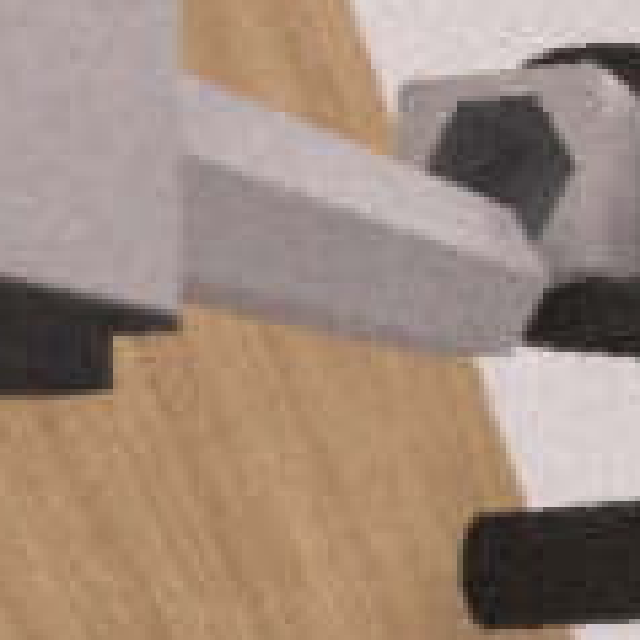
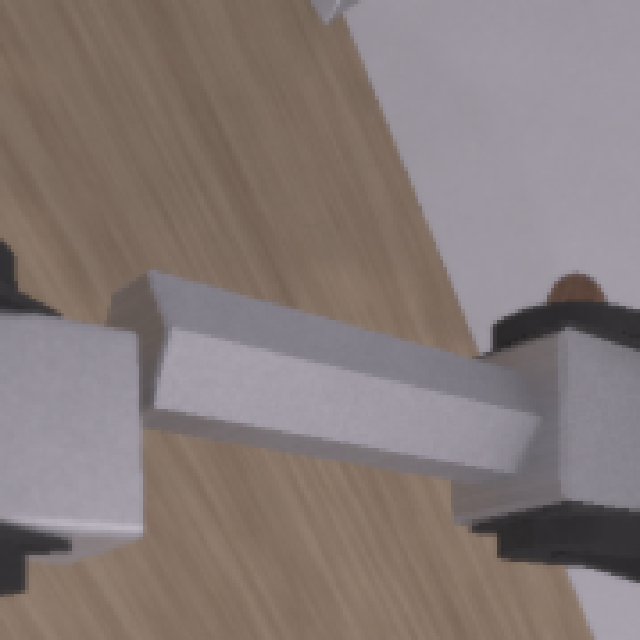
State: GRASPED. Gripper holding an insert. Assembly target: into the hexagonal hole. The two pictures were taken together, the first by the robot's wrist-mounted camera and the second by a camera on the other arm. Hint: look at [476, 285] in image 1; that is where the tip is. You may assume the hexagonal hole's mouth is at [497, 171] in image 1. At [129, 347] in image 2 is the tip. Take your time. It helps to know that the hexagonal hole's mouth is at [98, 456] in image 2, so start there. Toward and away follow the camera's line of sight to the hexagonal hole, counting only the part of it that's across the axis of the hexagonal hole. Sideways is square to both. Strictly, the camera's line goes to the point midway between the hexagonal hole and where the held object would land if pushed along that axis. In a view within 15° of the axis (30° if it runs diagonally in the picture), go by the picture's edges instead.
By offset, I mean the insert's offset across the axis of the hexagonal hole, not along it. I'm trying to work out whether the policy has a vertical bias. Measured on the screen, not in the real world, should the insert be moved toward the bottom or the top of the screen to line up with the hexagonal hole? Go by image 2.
Bottom

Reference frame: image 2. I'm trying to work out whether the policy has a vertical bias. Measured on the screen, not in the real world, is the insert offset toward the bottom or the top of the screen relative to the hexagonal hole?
Top

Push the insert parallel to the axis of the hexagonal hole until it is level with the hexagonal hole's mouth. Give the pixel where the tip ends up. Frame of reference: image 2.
[92, 341]

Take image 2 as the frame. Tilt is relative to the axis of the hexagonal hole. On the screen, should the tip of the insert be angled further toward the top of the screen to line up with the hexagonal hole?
No

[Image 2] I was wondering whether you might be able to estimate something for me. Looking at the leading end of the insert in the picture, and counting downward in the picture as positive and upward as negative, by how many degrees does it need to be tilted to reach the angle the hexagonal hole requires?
+2°

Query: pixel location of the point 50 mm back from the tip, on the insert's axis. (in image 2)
[451, 419]

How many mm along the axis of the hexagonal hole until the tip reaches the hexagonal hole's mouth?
4 mm

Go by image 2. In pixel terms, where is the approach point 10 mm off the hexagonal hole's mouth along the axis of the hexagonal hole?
[182, 465]

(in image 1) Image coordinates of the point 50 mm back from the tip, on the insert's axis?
[150, 183]

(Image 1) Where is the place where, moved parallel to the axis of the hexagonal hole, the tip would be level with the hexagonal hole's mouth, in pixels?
[493, 291]

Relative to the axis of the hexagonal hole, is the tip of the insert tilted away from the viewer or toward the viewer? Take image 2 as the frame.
Toward

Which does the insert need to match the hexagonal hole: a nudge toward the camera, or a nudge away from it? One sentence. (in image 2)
It needs a nudge toward the camera.

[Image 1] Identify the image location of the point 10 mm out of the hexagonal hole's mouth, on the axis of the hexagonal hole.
[456, 150]
